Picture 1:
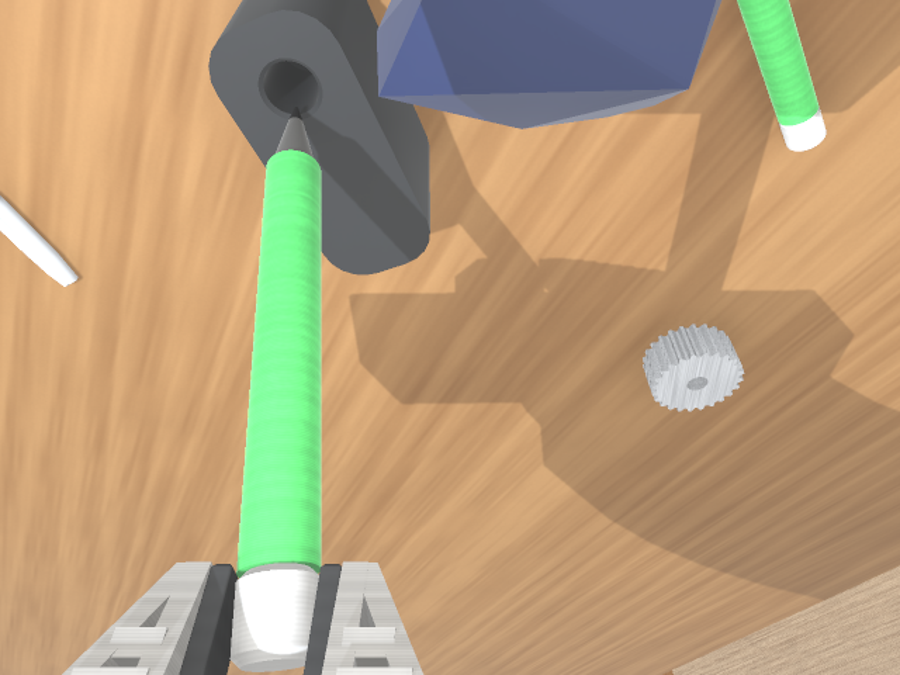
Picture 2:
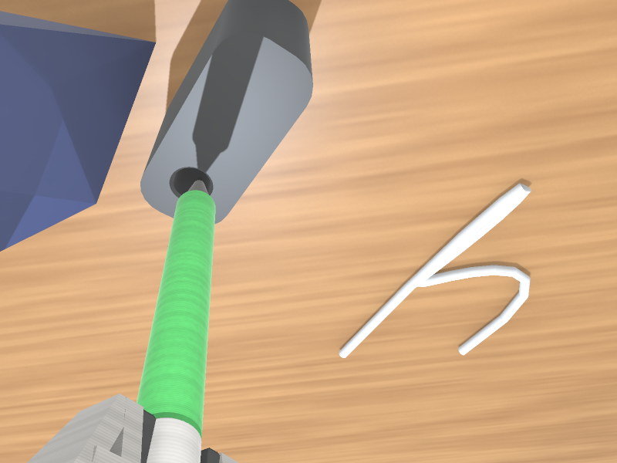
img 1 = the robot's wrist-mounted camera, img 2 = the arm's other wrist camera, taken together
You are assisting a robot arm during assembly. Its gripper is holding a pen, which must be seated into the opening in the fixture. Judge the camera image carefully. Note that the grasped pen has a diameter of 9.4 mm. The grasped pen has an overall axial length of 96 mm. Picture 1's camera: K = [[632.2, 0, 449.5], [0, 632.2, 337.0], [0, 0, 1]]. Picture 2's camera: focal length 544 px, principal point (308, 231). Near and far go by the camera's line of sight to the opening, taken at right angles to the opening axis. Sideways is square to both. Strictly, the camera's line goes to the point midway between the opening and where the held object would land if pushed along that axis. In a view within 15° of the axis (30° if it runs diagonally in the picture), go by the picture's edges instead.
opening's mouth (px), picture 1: (290, 90)
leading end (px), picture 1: (296, 109)
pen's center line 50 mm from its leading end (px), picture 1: (288, 317)
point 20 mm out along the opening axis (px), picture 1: (272, 142)
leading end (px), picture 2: (199, 178)
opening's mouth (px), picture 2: (191, 185)
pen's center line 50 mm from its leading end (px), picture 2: (186, 282)
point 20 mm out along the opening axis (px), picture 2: (180, 231)
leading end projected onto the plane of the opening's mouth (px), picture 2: (200, 177)
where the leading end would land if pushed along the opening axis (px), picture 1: (296, 108)
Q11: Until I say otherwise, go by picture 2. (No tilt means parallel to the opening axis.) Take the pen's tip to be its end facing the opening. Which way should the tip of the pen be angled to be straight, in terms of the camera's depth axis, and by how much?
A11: Toward the camera, 11°
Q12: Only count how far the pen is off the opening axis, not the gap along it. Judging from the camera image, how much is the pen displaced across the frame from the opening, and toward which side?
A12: 2 mm toward the right
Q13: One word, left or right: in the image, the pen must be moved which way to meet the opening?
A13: left
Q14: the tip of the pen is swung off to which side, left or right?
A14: left
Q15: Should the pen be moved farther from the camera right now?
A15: Yes
